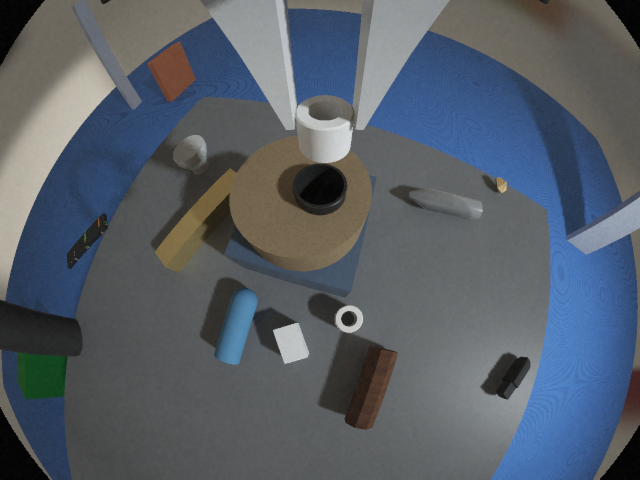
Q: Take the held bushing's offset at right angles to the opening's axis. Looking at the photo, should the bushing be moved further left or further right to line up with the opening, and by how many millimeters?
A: Further left, 3 mm
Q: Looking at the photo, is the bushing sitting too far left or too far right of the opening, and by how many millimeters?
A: Too far right, 3 mm
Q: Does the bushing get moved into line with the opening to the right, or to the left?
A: left
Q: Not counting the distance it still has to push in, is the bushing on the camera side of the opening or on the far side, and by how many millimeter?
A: On the camera side, 4 mm.
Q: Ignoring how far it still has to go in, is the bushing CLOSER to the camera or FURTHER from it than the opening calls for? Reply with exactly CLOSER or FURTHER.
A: CLOSER
